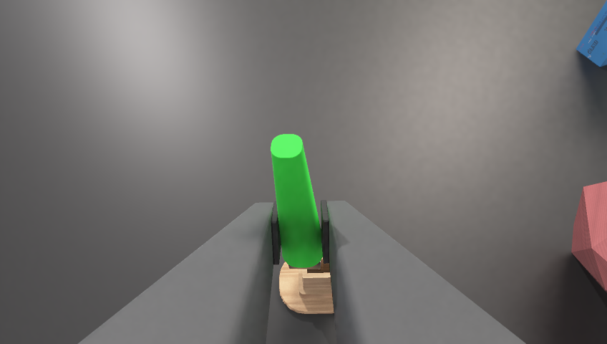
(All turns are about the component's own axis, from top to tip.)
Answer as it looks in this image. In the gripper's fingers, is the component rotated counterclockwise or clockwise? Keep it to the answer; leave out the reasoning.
Clockwise
